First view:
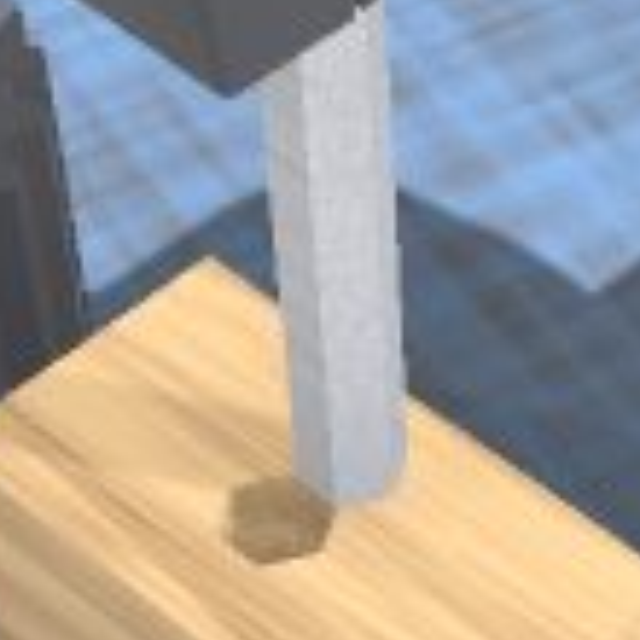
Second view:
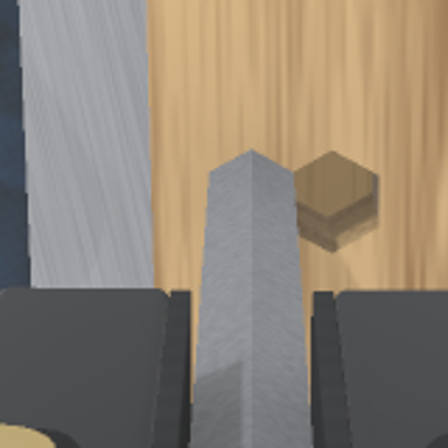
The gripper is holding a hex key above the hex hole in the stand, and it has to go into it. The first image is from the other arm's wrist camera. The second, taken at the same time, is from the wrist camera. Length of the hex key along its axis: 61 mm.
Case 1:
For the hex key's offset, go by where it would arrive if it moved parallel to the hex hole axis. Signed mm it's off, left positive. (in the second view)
5 mm
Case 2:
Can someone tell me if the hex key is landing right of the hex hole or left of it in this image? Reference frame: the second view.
It's landing left of it.
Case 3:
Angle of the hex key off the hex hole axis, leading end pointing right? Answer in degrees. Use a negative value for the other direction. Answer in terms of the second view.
0
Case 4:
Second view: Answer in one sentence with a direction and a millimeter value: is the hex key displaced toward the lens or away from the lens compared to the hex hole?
It is displaced 1 mm toward the lens.
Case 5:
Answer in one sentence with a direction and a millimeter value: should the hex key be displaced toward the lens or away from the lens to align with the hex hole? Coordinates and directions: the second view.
It should be displaced 1 mm away from the lens.
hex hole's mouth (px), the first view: (276, 519)
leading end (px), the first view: (353, 472)
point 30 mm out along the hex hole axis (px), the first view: (228, 77)
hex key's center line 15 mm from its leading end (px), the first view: (337, 268)
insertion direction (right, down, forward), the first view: [0.00, 0.55, 0.84]
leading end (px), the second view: (251, 193)
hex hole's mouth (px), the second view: (332, 202)
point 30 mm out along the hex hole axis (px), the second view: (356, 387)
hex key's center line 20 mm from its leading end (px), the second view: (251, 304)
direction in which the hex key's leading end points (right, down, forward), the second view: [0.00, -0.27, 0.96]
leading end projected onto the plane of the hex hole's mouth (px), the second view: (251, 193)
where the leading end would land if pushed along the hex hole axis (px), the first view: (353, 474)
